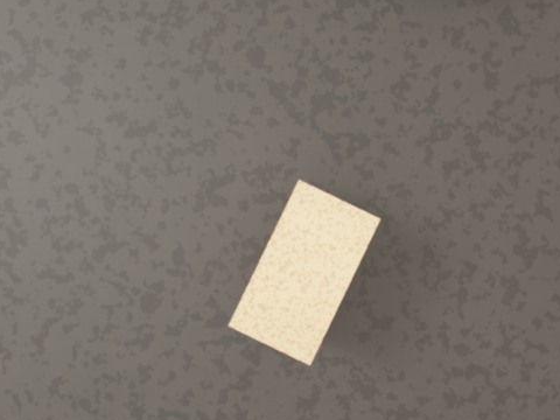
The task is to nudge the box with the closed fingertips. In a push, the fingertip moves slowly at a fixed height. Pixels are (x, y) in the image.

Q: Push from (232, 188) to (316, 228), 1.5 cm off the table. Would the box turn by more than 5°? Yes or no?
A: Yes
